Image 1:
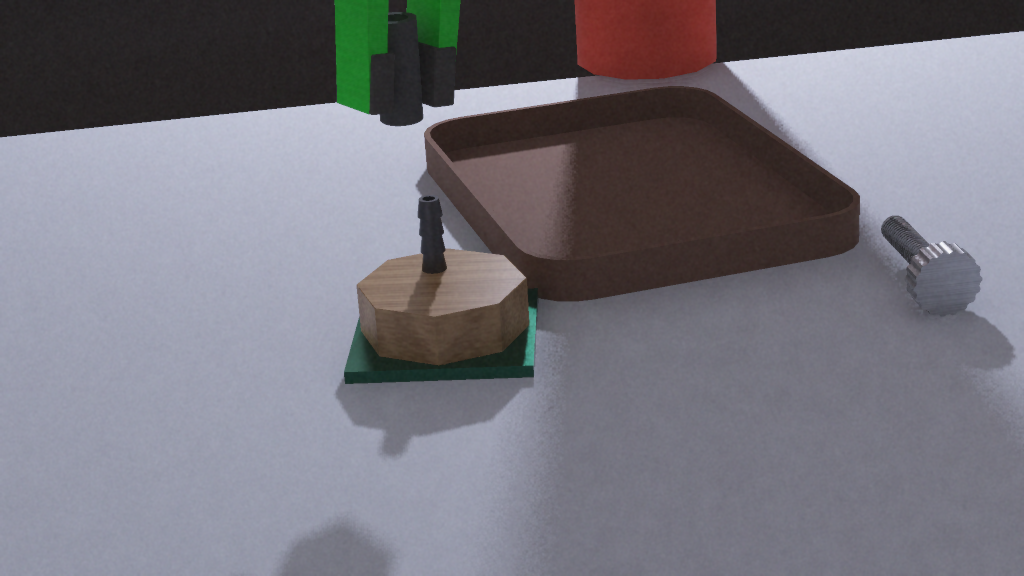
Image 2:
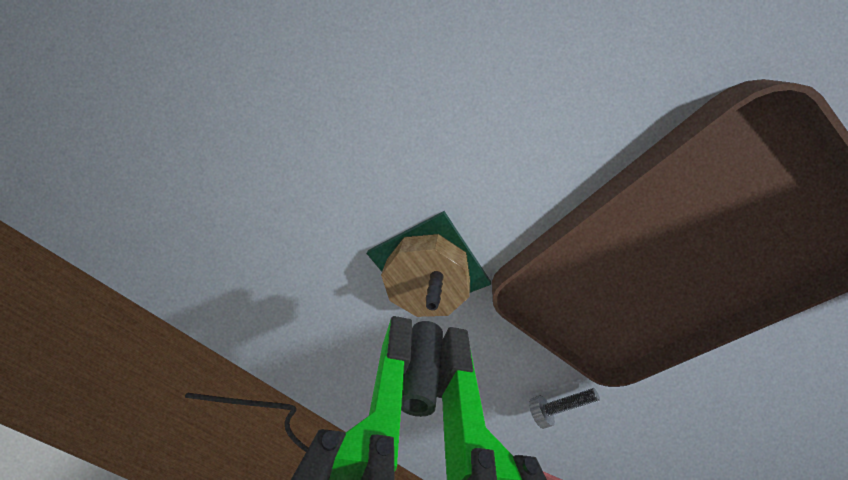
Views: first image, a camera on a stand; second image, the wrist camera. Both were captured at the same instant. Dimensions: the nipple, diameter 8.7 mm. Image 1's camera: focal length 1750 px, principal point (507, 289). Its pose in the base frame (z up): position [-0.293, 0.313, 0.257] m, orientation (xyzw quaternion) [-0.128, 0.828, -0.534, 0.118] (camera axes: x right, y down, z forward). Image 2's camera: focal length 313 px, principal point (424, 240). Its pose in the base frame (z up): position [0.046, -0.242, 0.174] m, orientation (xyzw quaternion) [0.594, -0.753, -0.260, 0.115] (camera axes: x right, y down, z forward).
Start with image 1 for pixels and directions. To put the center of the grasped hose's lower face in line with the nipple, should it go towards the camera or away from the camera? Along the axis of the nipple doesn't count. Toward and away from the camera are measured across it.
Towards
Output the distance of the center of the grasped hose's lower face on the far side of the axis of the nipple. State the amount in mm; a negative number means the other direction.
7
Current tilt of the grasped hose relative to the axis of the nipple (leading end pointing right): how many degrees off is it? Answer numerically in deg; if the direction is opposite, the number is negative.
-1
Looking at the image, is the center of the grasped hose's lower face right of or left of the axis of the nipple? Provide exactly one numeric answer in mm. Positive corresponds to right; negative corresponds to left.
-7
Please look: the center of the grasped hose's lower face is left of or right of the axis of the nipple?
Left
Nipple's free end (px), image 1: (428, 198)
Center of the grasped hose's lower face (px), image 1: (401, 119)
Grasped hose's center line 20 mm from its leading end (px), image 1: (397, 62)
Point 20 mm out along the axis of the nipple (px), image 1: (424, 142)
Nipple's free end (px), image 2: (432, 306)
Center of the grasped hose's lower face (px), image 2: (427, 331)
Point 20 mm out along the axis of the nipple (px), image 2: (427, 334)
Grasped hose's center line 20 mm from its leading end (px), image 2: (421, 369)
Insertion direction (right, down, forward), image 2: [0.14, -0.53, 0.84]
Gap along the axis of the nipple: 26 mm
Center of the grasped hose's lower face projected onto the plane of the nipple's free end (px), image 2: (433, 293)
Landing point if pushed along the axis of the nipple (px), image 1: (408, 193)
